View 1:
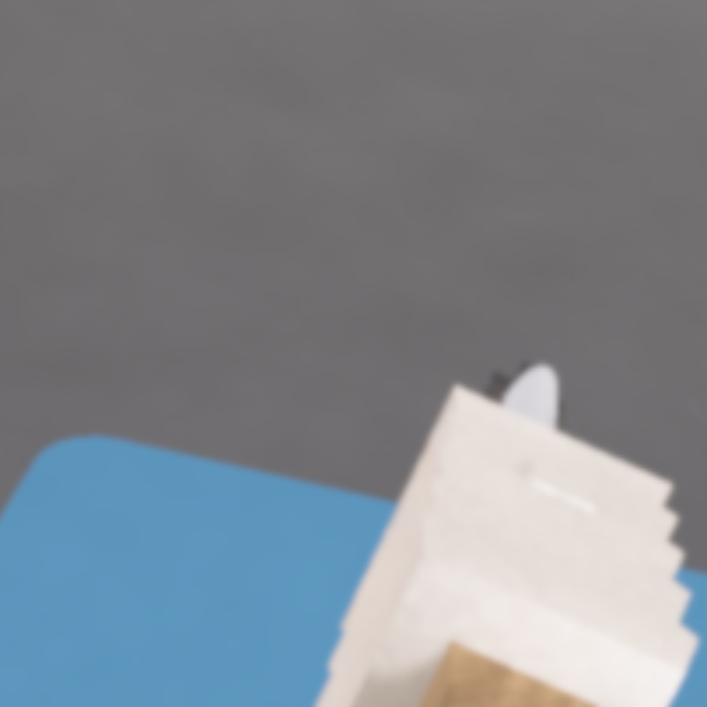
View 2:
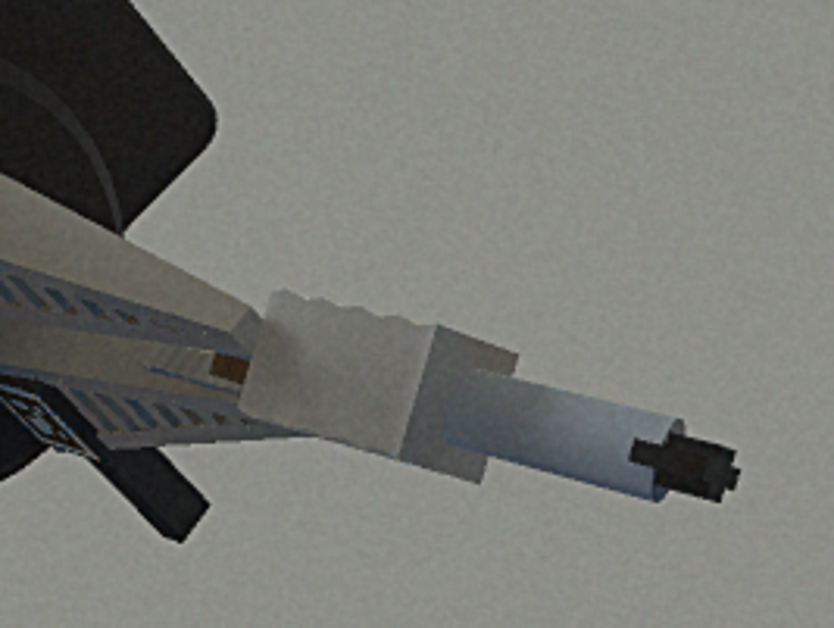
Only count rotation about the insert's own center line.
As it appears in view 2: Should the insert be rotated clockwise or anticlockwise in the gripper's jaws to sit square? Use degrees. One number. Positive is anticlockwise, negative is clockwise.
-25.4
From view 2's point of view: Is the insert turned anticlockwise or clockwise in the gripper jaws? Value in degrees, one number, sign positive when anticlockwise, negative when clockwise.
25.4
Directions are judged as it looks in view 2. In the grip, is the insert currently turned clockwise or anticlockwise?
Anticlockwise
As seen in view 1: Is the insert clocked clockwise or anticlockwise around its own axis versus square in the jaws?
Clockwise
